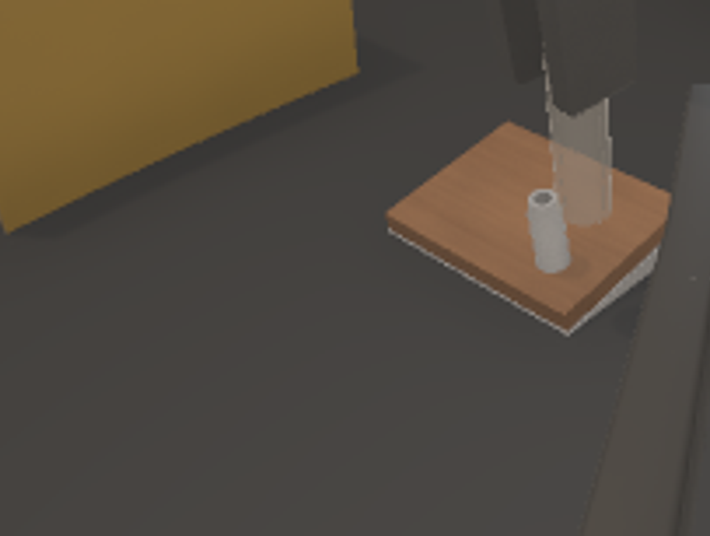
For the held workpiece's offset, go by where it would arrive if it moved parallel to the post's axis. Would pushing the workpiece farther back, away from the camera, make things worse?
No

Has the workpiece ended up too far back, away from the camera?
No

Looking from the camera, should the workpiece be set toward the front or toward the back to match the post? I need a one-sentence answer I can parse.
It should be set toward the back.

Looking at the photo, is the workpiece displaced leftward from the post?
No

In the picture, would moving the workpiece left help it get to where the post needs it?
Yes
